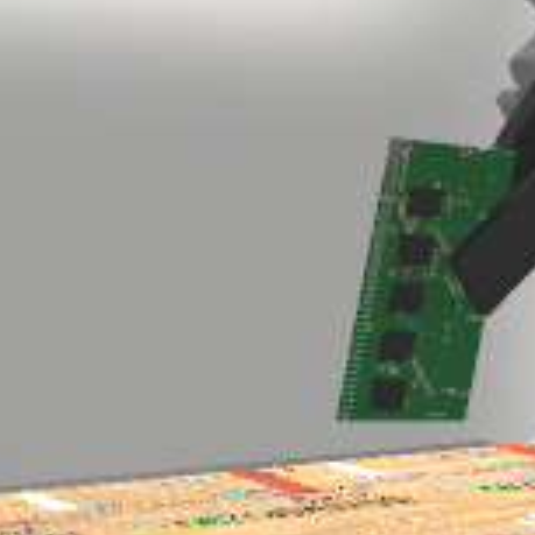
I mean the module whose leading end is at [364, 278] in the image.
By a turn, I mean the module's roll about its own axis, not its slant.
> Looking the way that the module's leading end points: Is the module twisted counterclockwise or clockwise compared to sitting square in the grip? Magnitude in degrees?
9 degrees counterclockwise
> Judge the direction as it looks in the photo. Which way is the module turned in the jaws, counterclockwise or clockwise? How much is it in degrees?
9 degrees clockwise
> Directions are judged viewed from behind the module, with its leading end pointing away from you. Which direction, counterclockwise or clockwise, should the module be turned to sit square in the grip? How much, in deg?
9 degrees clockwise
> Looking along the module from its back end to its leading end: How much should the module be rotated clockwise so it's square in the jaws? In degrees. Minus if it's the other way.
9
